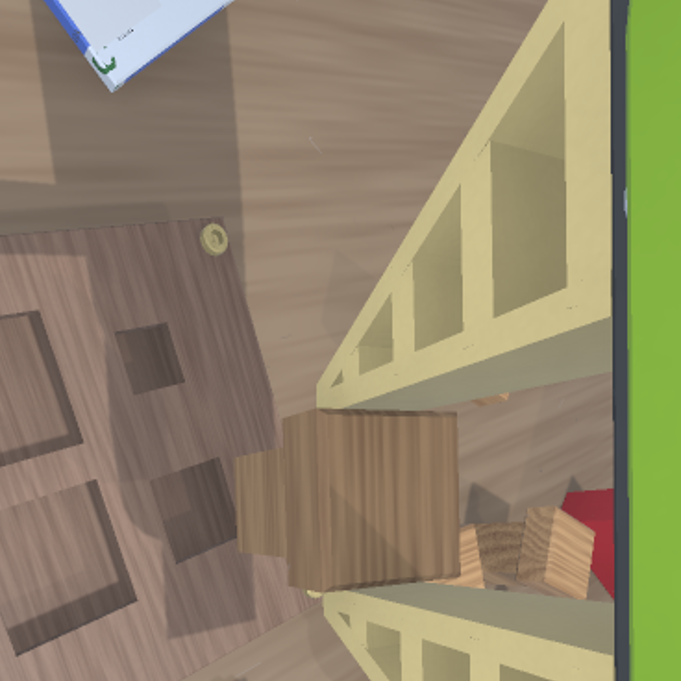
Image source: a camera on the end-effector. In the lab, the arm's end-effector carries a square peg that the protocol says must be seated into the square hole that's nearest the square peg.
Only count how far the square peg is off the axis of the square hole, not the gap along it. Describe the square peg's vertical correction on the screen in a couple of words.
Move it up
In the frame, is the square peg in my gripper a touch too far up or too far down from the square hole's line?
down
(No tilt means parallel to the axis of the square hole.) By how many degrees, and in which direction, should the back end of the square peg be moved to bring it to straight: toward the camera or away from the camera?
9°, away from the camera
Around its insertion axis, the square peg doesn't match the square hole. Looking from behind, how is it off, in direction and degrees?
Clockwise by 16°
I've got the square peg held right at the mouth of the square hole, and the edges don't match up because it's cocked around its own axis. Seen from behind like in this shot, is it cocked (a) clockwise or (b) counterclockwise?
a
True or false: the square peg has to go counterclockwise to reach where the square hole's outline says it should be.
True.
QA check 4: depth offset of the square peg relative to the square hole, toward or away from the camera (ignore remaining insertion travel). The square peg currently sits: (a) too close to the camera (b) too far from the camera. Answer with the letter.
b
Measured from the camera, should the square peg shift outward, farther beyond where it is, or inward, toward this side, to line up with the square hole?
Inward
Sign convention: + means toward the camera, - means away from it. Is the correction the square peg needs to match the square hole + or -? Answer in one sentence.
The correction is +.
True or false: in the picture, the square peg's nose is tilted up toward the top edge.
True
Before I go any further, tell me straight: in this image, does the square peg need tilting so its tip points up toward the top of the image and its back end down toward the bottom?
No
